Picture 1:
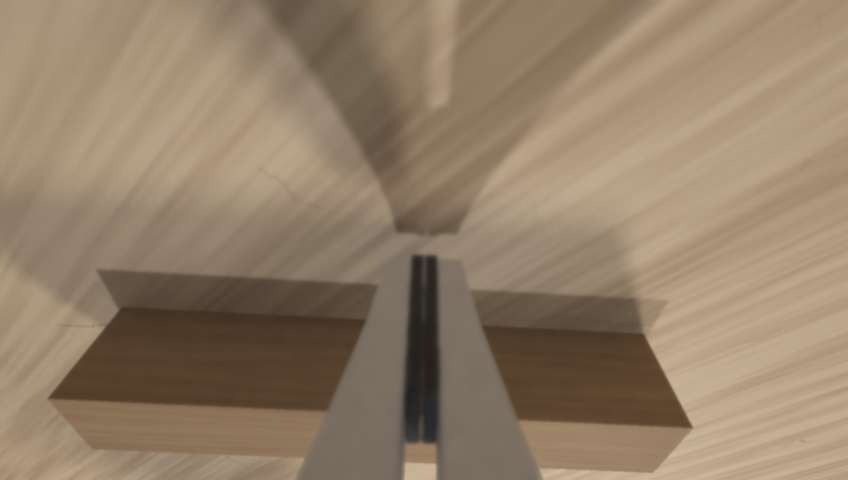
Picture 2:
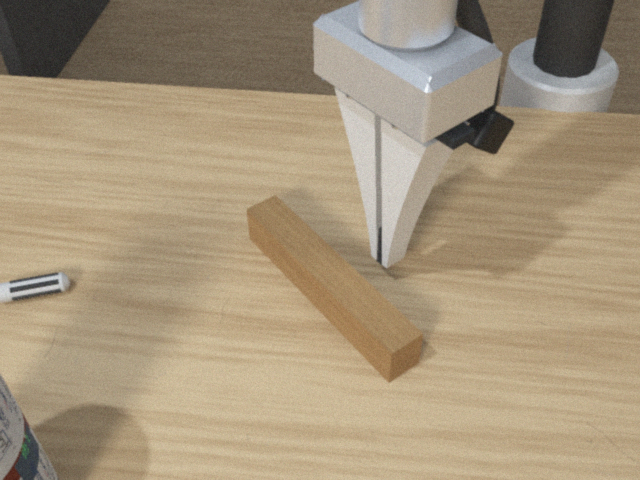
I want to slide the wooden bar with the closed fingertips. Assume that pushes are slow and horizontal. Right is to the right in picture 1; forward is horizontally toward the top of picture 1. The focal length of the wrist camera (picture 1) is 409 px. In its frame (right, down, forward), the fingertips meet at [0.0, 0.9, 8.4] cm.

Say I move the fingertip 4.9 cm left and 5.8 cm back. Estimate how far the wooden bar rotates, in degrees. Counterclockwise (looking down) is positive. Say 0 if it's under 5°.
25

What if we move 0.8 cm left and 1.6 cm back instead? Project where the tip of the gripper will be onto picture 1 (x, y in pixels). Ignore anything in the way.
[390, 334]

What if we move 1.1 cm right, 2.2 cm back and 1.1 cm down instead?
[467, 316]
